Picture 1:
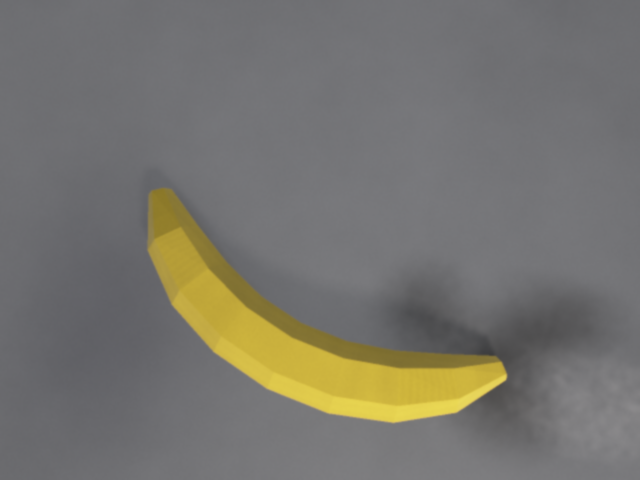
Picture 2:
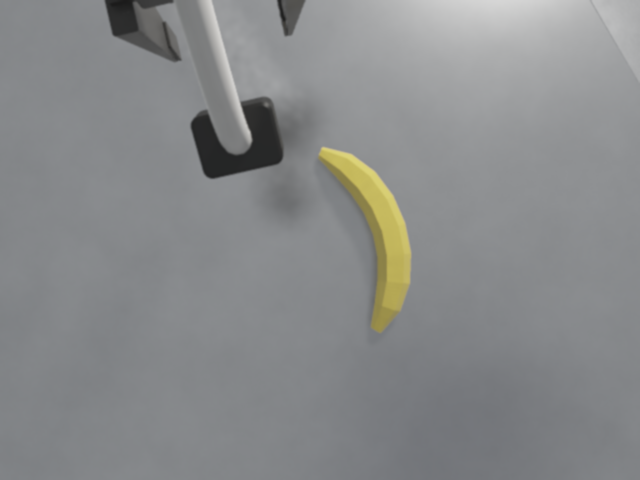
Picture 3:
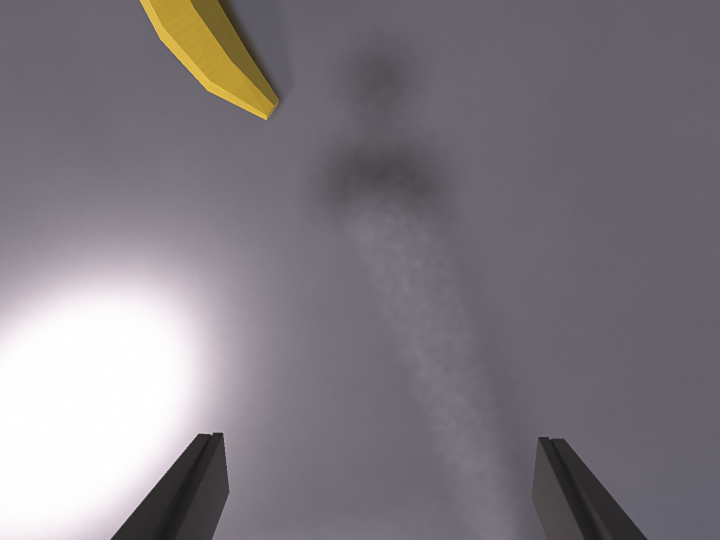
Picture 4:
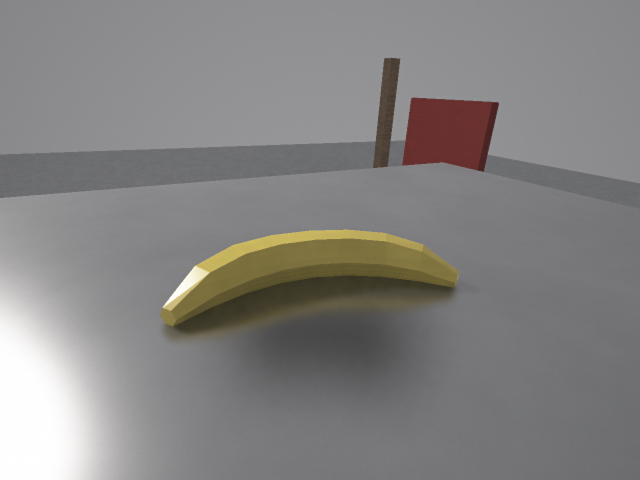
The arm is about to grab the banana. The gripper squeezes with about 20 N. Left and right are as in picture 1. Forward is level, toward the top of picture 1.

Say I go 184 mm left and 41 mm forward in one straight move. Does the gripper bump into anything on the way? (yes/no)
no
